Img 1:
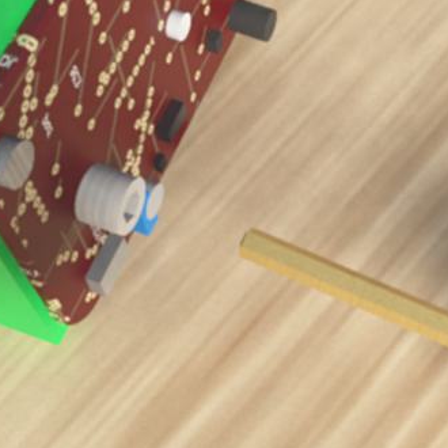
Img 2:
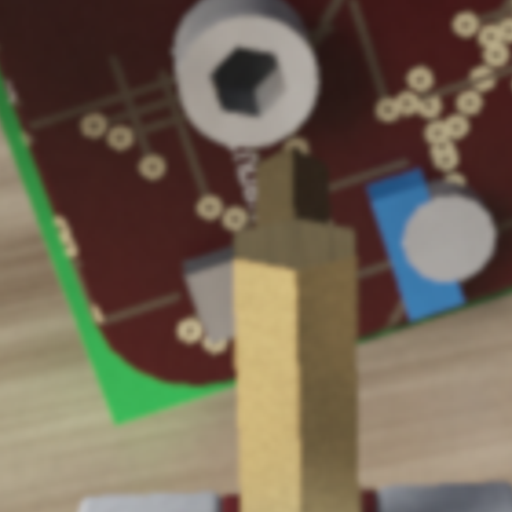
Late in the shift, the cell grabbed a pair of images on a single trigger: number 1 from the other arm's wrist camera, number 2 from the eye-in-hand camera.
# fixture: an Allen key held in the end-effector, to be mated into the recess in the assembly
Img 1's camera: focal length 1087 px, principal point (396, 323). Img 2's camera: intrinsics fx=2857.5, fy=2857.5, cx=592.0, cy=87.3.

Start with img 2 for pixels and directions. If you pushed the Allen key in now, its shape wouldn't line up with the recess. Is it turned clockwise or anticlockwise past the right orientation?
It's turned clockwise past it.
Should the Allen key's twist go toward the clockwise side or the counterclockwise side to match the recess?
counterclockwise
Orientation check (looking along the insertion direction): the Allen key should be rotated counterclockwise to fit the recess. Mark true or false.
True
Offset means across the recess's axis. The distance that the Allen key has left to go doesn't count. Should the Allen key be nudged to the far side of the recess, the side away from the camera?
No
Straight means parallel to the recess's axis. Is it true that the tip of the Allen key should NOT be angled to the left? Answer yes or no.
no
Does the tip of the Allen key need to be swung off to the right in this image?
No.
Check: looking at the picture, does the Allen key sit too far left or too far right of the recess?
Too far right
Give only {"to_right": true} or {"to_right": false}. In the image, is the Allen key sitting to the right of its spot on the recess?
{"to_right": true}
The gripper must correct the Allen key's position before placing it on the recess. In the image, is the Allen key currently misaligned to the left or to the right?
To the right
